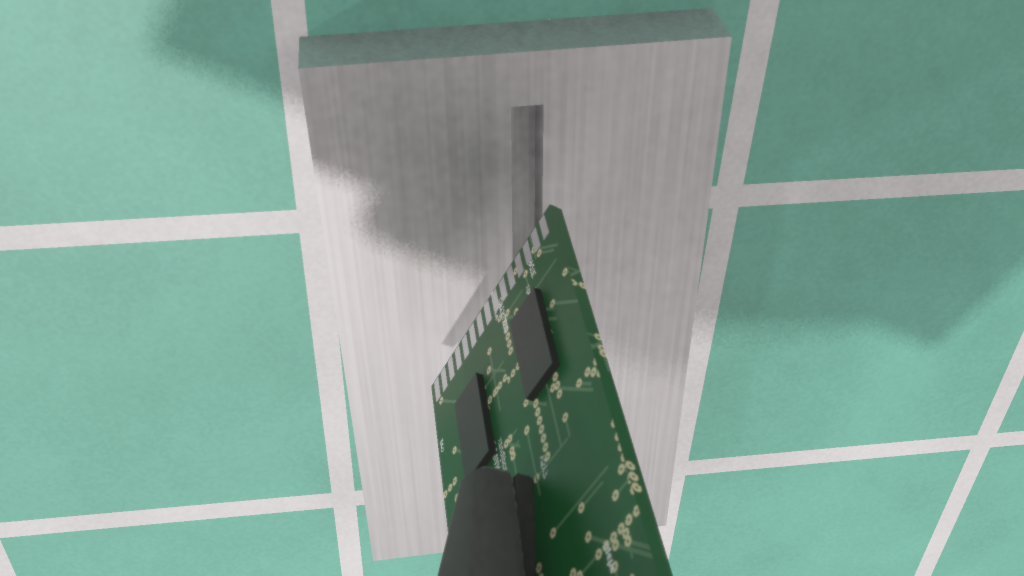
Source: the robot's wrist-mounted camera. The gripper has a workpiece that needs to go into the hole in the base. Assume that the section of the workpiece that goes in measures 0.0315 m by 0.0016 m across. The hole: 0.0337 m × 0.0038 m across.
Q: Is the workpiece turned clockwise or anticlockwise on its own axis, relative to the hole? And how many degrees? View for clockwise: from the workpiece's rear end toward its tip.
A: Clockwise, 29°
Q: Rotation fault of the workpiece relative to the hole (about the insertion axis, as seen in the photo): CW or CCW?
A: CW
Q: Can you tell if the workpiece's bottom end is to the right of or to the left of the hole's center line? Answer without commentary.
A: Left
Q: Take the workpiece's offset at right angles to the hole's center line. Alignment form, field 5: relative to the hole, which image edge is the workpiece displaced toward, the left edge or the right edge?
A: Left edge
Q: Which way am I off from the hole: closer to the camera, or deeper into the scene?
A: Deeper into the scene.
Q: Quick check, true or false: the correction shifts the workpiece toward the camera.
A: True
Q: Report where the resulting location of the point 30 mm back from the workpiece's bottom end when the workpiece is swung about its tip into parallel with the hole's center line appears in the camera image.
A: (528, 489)
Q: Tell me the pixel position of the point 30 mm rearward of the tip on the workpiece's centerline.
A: (528, 489)
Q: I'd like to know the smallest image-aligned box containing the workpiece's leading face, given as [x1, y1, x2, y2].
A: [431, 203, 561, 388]
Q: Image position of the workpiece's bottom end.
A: (492, 301)
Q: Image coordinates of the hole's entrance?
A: (527, 224)
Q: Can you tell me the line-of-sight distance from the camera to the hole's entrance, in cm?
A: 13.2 cm
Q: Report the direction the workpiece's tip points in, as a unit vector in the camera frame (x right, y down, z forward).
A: [-0.14, -0.63, 0.76]
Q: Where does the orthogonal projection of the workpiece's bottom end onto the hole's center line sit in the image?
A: (534, 254)
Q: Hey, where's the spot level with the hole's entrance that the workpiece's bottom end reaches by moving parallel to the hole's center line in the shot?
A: (486, 270)
